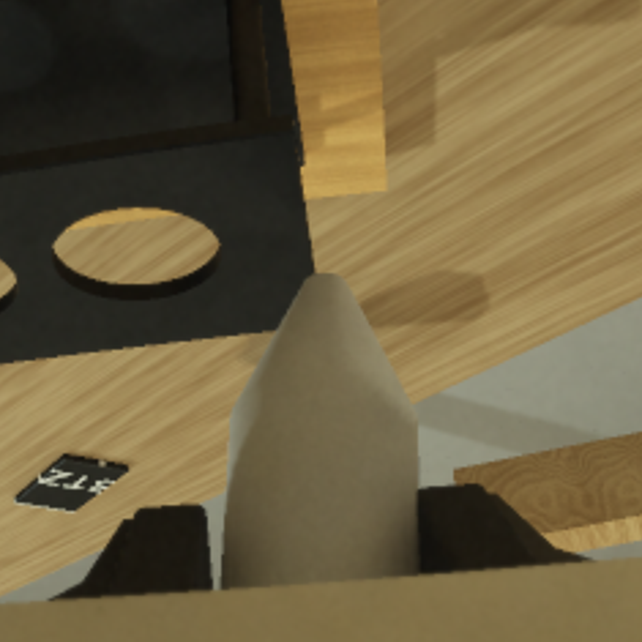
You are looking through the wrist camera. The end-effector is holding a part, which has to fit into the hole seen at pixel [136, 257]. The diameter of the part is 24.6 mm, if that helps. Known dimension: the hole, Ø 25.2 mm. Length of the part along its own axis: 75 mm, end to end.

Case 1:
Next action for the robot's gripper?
Tilt the part's rear end 5.9° right and 4.4° to the far side, pivoting on its tip. Shift the part 26.9 mm left and 3.6 mm to the far side. Then slide it straight in.

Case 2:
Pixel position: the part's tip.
(325, 285)

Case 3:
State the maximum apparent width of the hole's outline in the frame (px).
169 px

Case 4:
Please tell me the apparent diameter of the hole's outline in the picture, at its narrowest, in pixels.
92 px

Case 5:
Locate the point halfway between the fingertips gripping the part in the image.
(315, 589)

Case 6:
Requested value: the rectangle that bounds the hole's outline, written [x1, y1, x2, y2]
[52, 208, 221, 300]

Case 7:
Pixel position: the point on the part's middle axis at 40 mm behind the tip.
(321, 549)

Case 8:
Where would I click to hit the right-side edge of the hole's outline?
(221, 251)

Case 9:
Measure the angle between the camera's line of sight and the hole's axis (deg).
57.0°

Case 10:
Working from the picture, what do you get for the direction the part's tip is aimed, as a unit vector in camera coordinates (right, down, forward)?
[0.05, -0.90, 0.44]

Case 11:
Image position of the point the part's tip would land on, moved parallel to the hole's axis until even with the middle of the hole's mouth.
(319, 232)
